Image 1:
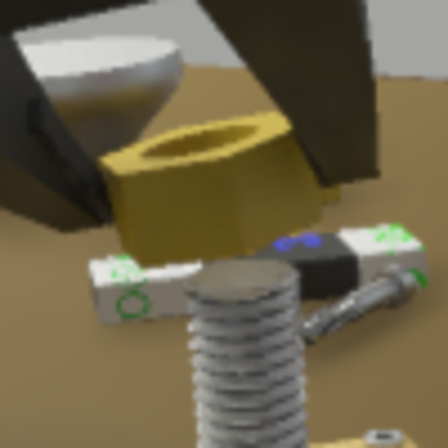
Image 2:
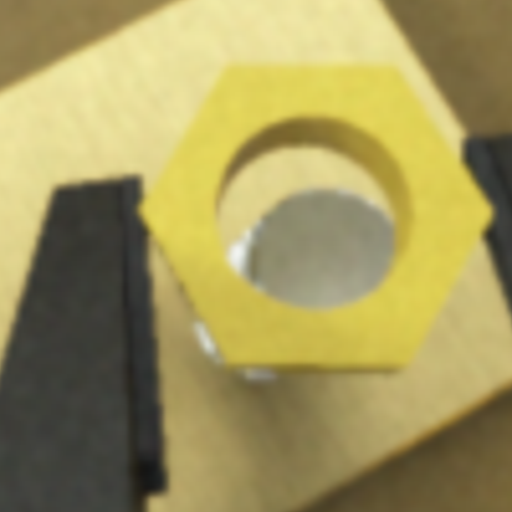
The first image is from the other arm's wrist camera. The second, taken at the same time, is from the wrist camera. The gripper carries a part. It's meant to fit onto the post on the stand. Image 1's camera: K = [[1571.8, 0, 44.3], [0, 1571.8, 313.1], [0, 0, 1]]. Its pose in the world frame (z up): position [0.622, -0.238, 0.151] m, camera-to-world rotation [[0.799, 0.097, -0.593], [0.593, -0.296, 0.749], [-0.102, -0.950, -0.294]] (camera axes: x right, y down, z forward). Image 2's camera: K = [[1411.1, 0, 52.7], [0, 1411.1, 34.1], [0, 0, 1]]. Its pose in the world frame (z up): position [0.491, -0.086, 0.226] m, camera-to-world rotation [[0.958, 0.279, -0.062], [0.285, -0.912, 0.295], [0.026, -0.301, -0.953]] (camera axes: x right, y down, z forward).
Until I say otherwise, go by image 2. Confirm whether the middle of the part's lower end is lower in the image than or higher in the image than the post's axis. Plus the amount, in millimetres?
higher, 2.0 mm
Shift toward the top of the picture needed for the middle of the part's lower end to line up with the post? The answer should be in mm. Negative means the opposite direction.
-2.0
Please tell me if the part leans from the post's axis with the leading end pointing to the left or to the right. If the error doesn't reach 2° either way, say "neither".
right
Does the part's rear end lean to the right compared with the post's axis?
no
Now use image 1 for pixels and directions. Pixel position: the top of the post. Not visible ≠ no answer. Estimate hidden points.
[242, 273]
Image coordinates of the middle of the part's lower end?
[219, 236]
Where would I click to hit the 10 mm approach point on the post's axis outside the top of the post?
[237, 203]
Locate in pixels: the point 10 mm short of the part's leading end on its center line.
[204, 167]
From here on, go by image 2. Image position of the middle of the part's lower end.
[304, 233]
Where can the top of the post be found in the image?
[330, 263]
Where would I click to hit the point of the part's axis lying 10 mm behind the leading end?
[311, 217]
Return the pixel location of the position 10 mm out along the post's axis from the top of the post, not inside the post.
[353, 247]
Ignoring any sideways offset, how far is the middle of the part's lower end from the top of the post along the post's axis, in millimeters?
4.8 mm
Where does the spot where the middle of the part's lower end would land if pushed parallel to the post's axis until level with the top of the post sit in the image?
[295, 242]
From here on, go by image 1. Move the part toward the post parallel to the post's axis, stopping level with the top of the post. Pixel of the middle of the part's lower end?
[222, 269]
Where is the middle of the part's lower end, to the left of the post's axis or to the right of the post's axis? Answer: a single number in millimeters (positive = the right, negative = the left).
-2.7
